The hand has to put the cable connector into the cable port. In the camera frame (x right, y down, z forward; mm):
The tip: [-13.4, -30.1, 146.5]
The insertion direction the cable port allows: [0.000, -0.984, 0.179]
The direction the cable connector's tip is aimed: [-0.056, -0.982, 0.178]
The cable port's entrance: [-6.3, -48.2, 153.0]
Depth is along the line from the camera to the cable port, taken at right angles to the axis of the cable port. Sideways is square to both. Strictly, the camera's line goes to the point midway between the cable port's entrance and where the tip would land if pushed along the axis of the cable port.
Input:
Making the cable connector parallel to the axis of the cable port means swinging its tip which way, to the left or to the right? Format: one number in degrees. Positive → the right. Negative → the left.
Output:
3
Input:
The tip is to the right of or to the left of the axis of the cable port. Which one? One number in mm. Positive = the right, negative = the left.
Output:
-7.3
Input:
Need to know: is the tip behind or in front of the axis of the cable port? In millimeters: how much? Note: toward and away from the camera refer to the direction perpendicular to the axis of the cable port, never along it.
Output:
2.6 mm in front
